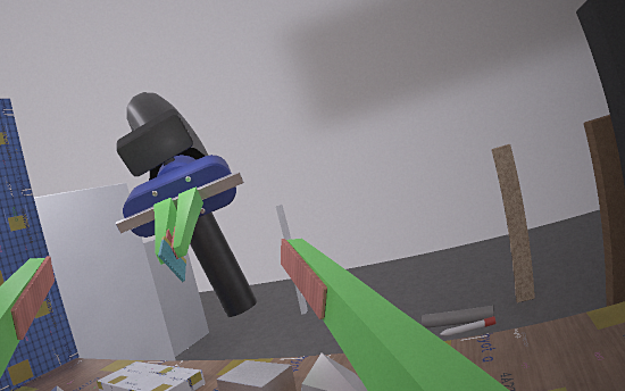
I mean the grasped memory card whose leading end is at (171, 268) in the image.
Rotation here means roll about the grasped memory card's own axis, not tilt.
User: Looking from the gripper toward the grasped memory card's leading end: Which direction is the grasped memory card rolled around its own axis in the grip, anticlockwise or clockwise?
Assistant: clockwise
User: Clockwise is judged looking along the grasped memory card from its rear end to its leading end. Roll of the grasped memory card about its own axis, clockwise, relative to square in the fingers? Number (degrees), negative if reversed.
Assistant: 16.3
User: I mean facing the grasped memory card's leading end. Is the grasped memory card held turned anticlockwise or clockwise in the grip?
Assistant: anticlockwise
